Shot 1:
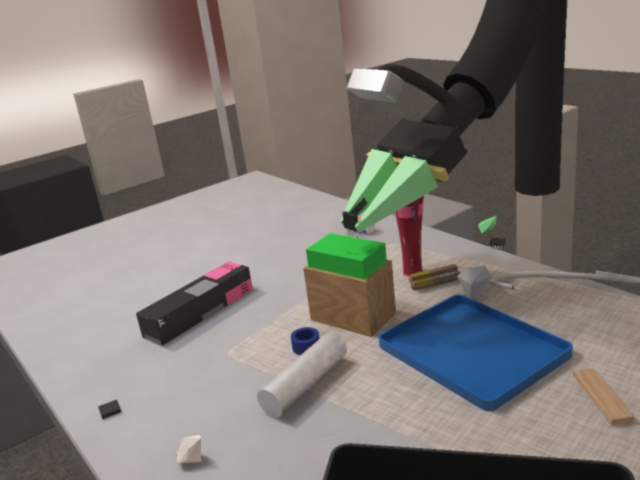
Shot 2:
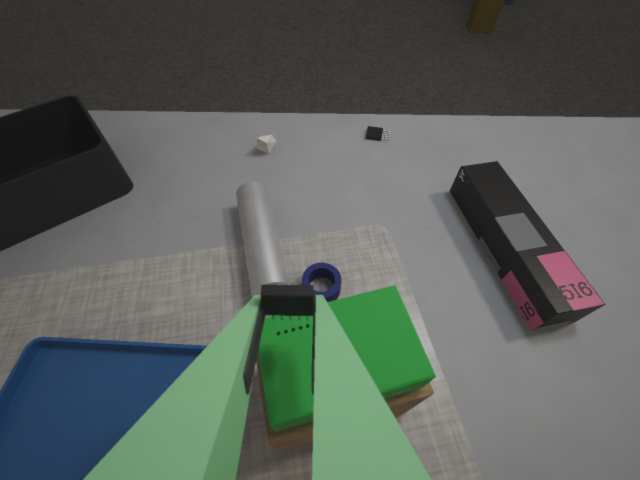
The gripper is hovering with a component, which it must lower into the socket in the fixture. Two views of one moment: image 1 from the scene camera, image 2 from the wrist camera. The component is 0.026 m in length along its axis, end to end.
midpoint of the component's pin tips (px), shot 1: (352, 236)
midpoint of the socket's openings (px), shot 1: (353, 253)
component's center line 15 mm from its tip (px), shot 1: (351, 223)
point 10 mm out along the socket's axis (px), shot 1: (352, 244)
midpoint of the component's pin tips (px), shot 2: (290, 319)
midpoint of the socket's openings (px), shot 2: (293, 329)
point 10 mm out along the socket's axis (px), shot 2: (291, 321)
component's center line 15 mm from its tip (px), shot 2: (289, 303)
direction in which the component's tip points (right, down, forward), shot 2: [-0.03, 0.58, 0.81]
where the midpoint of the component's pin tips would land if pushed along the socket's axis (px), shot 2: (293, 333)
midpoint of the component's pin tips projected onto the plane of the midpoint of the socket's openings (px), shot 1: (354, 252)
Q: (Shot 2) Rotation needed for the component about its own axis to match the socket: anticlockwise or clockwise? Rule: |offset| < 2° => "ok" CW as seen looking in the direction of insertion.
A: anticlockwise
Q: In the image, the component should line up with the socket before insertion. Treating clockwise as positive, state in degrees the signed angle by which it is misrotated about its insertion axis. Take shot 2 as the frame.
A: +15°
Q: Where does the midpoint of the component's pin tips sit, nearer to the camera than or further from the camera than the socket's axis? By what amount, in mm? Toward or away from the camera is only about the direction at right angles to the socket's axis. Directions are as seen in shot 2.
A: 2.1 mm nearer
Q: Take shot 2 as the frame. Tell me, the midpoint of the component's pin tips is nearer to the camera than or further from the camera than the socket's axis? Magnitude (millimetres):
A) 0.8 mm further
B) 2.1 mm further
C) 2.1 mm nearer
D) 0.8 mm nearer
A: C
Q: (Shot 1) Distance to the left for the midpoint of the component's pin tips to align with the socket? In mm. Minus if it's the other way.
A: +1.3
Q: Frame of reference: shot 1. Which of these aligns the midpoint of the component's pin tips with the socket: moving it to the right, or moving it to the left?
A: left
